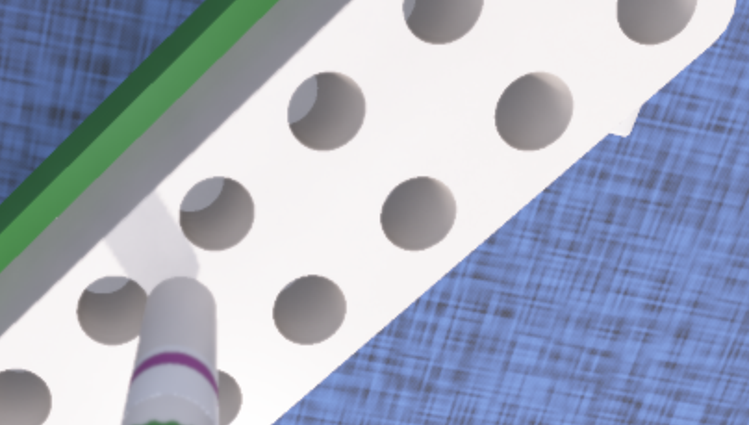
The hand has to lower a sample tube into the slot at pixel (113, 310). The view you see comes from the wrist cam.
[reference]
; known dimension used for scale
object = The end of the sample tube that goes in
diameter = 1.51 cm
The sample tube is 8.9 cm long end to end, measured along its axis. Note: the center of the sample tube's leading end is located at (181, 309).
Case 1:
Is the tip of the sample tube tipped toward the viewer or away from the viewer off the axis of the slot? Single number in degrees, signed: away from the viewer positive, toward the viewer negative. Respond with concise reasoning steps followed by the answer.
Tip at (181, 309)
50 mm back along its center line: (171, 400)
If it were straight, that would be at (220, 403)
The difference has a component of 15.1 px toward the viewer
At about 5.52 px/mm, that's 15.1 / 5.52 = 2.7 mm
Its back end leans asin(2.7 / 50) = 3° that way, so its tip points away from the viewer
=> 3
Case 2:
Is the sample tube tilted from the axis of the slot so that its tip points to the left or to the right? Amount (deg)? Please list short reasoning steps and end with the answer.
Tip at (181, 309)
50 mm back along its center line: (171, 400)
If it were straight, that would be at (220, 403)
The difference has a component of 45.7 px to the left
At about 6.06 px/mm, that's 45.7 / 6.06 = 7.5 mm
Its back end leans asin(7.5 / 50) = 9° that way, so its tip points to the right
=> Right, 9°
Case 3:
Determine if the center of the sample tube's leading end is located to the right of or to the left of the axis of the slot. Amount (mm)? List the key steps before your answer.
Tip at (181, 309), slot at (113, 310)
Gap along the axis ≈ 8.9 mm
Pushed straight in, it lands at (175, 296)
Its miss has a component of 63.7 px to the right
Scale that way ≈ 4.55 px/mm
Offset = 63.7 / 4.55 = 14.0 mm
=> Right, 14.0 mm
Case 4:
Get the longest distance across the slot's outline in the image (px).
75 px
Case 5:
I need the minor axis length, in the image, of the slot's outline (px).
70 px
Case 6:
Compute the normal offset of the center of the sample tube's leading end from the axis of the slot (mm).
14.1 mm
